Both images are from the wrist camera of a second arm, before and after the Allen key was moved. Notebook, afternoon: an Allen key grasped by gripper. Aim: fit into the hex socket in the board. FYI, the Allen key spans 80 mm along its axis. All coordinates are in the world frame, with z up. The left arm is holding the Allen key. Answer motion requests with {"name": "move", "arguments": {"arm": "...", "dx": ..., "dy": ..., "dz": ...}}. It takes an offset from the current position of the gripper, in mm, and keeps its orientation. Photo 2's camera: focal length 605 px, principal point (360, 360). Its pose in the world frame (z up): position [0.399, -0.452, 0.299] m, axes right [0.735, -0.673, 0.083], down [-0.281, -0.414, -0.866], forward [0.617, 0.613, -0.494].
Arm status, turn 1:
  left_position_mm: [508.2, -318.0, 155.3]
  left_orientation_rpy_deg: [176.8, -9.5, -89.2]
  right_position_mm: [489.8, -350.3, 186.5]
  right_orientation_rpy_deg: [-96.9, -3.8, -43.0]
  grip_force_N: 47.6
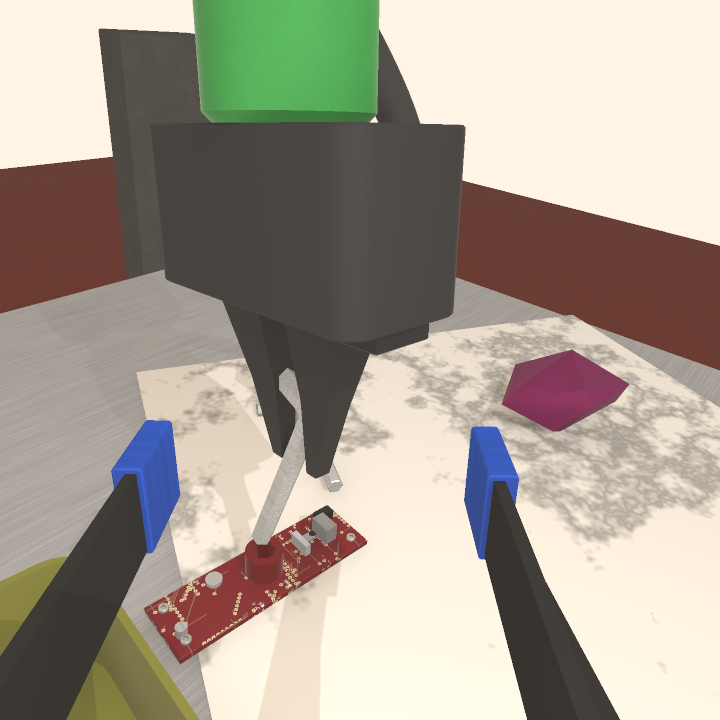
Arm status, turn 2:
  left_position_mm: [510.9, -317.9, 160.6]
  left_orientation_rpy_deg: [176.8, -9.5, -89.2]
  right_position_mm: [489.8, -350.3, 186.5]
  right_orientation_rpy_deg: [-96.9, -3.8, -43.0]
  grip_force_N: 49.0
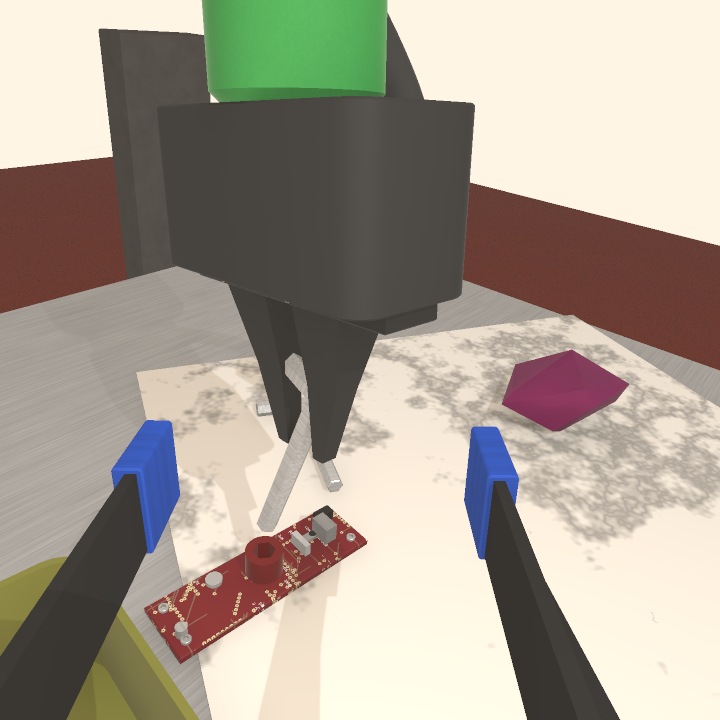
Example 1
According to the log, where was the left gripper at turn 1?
[508.2, -318.0, 155.3]
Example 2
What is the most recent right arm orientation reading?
[-96.9, -3.8, -43.0]
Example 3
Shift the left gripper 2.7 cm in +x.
{"name": "move", "arguments": {"arm": "left", "dx": 27.0, "dy": 0.0, "dz": 0.0}}
